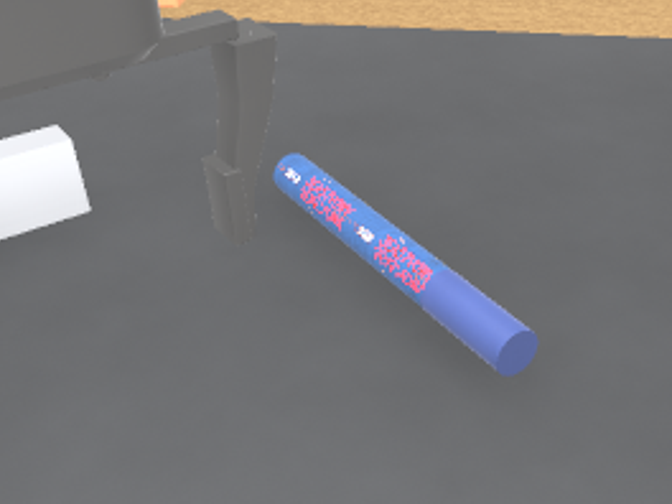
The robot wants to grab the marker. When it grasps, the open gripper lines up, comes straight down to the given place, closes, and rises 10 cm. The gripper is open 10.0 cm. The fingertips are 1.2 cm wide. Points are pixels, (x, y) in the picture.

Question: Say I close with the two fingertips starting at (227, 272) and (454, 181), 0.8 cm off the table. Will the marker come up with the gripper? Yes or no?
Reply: Yes
